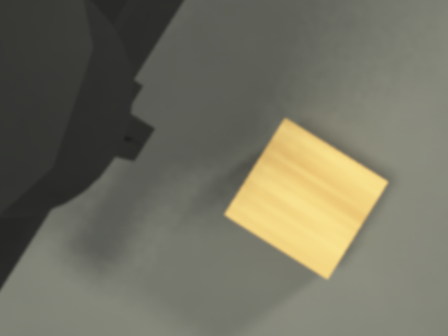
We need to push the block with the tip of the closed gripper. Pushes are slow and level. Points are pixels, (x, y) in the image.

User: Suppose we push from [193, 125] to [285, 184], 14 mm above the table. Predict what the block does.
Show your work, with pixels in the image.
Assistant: In the image, it goes mostly right.
The center of mass is at [308, 198].
The push's line passes through the center of mass.
Pushing right, through the center of mass, slides it with almost no turn.
Answer: It slides along with almost no turn.
